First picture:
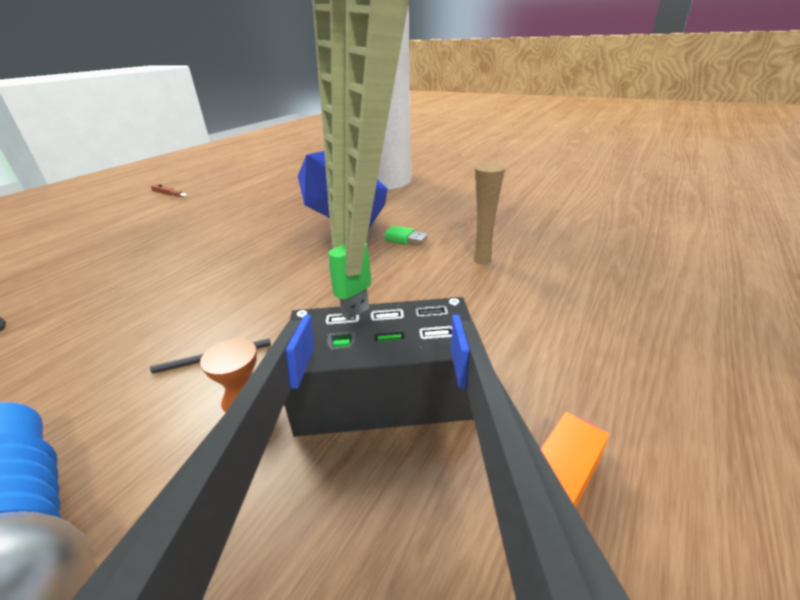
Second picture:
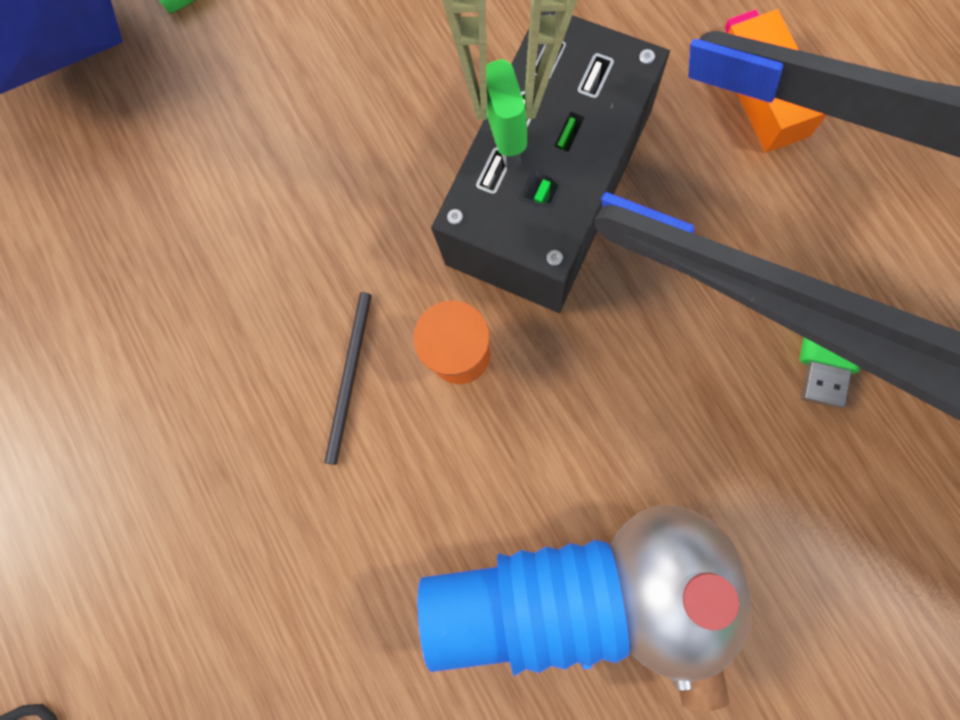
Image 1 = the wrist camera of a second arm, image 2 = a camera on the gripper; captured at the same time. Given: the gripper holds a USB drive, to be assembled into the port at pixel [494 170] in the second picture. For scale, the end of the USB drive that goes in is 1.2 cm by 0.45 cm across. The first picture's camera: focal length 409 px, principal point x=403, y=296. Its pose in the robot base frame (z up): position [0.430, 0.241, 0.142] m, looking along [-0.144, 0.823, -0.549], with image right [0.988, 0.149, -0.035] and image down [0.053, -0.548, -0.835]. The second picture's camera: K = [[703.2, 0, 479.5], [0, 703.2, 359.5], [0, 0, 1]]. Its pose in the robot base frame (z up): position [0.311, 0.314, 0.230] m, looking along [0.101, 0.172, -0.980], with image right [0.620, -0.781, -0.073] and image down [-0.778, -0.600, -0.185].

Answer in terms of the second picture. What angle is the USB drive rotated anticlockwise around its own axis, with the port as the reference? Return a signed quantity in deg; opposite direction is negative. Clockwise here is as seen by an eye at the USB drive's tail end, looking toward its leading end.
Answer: 41

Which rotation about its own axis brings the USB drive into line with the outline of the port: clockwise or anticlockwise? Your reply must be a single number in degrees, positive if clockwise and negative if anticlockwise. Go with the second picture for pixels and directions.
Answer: 41

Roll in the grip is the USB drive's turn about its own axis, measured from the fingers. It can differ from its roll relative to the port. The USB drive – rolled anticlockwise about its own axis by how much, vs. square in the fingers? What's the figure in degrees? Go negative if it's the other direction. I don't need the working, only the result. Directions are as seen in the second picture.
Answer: 15

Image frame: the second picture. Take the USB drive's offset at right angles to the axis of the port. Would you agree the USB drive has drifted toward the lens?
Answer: No

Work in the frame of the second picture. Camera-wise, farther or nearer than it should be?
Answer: Farther

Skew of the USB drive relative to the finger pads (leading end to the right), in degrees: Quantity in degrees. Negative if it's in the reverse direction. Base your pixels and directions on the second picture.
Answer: 3

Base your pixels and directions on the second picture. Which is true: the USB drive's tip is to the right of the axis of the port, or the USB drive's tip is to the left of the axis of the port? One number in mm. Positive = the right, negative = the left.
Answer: 4.5

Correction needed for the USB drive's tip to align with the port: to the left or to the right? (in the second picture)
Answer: Left
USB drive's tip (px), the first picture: x=355, y=312
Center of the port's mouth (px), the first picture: x=342, y=318
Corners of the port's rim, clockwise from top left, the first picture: x=328, y=316, x=356, y=313, x=356, y=320, x=327, y=322
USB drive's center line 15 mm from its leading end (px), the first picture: x=352, y=283
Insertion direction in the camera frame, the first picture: [0.03, 0.83, 0.55]
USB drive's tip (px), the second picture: x=507, y=148
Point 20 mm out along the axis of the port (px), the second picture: x=490, y=136
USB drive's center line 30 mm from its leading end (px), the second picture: x=503, y=91
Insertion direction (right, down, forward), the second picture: [0.07, 0.19, 0.98]
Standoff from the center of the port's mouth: 3.6 mm
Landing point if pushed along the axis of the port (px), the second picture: x=508, y=154
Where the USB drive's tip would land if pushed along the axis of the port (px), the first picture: x=356, y=319

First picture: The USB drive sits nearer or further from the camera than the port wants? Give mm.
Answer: Nearer, 2.2 mm.

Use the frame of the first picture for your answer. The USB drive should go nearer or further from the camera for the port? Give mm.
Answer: Further, 2.2 mm.
